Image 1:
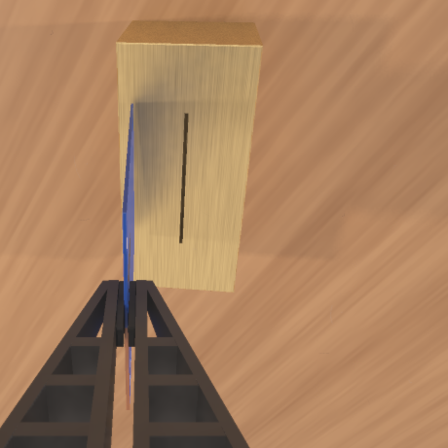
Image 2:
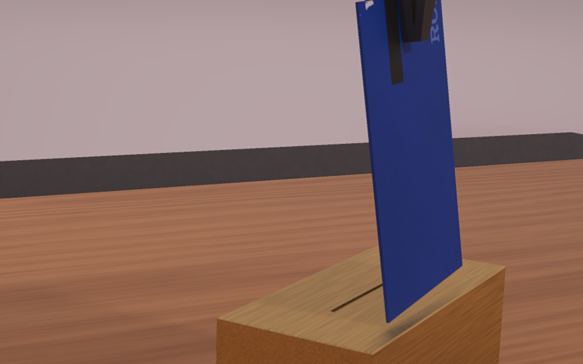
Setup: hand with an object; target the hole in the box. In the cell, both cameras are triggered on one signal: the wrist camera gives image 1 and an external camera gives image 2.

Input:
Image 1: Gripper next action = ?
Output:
Tilt the object's rear end 6° left and 5° to the far side, pivoting on its tip. Move the object 19.0 mm right. Then guide it straight in.
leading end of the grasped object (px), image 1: (132, 176)
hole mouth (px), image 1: (183, 183)
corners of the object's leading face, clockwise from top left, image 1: (130, 107), (133, 107), (134, 236), (132, 236)
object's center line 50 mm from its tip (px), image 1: (129, 242)
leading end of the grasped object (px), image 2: (427, 292)
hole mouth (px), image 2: (374, 288)
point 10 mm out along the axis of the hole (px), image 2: (376, 257)
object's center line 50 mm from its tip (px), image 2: (412, 124)
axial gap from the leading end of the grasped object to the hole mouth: 3.2 mm
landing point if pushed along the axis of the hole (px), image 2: (426, 302)
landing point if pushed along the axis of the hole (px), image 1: (133, 172)
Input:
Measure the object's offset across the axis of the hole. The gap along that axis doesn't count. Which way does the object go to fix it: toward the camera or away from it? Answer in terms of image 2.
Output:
Away from the camera, 10.7 mm.
